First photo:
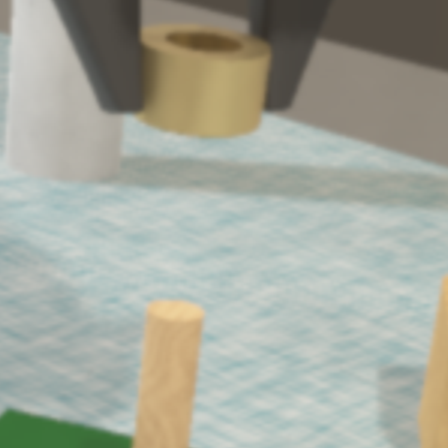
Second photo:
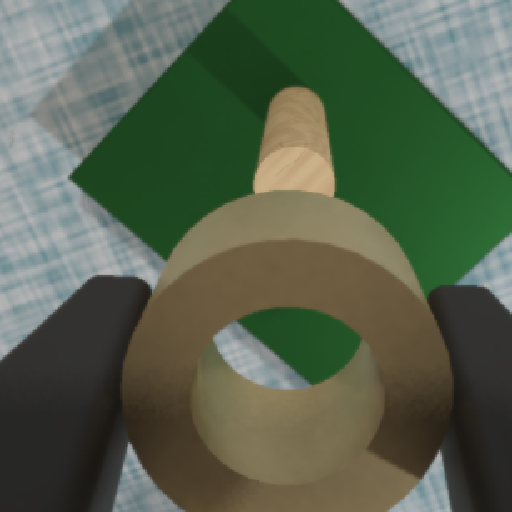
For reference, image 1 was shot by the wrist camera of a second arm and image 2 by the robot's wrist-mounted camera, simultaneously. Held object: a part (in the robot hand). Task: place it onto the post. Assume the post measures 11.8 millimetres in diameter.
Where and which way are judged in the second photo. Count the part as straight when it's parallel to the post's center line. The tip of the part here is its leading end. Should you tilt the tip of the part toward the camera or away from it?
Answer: toward
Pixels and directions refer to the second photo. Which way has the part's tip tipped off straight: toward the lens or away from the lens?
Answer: Away from the lens, by 3°.
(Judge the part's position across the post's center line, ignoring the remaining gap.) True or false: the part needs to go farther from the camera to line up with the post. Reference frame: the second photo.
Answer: False
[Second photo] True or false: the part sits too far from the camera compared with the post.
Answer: True
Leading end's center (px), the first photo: x=194, y=117
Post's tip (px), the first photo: x=175, y=310
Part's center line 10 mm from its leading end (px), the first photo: x=201, y=66
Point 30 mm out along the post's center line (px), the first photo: x=190, y=166
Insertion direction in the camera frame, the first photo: [-0.09, 0.90, 0.43]
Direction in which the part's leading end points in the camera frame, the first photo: [-0.10, 0.87, 0.48]
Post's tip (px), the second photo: x=294, y=185
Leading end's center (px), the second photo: x=288, y=317
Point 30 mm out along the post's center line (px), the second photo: x=292, y=268
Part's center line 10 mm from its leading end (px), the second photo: x=287, y=367
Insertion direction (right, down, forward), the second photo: [-0.01, -0.26, 0.97]
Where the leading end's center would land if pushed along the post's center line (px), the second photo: x=292, y=192
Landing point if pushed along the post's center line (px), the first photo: x=174, y=308
